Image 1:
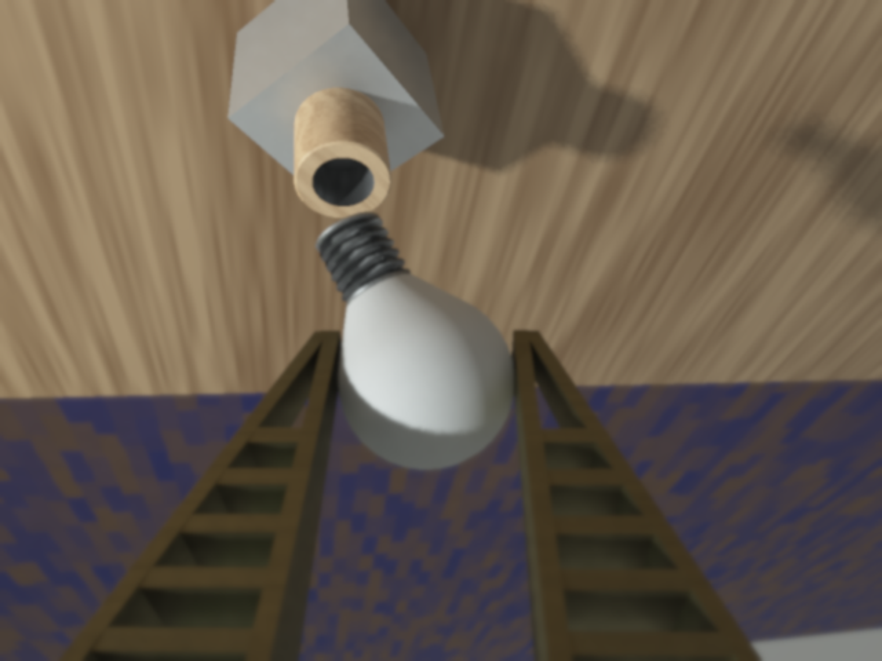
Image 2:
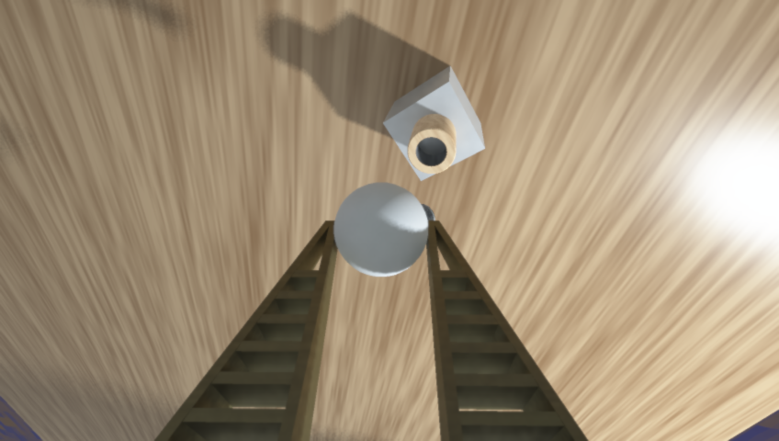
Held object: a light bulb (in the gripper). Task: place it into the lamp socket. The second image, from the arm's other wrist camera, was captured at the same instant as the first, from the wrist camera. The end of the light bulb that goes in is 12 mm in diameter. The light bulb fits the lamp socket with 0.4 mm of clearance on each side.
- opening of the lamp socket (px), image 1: x=343, y=182
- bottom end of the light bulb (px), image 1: x=347, y=230
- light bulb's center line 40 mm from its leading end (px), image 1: x=464, y=450
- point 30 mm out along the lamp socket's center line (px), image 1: x=350, y=291
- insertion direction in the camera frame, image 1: [-0.13, -0.78, 0.61]
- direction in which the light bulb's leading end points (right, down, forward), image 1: [-0.47, -0.86, 0.18]
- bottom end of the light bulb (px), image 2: x=420, y=219
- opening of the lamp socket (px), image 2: x=431, y=152
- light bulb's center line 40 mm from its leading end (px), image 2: x=357, y=235
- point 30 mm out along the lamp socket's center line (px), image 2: x=425, y=186
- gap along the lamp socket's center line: 29 mm
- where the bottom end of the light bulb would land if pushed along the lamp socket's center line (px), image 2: x=426, y=182
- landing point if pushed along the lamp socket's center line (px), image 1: x=340, y=124
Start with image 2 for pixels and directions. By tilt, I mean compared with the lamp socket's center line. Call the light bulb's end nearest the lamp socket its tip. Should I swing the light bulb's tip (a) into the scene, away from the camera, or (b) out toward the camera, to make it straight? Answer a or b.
b
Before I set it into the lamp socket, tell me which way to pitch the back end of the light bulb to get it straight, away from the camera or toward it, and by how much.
Away from the camera by 24°
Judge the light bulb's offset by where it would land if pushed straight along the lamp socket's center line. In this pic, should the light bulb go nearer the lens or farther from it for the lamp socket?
Nearer
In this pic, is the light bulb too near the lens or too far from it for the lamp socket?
Too far
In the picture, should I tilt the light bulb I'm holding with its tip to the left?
Yes
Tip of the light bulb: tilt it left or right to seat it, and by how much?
Left by 23°
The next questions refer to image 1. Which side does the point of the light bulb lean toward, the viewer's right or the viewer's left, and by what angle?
The viewer's left, 23°
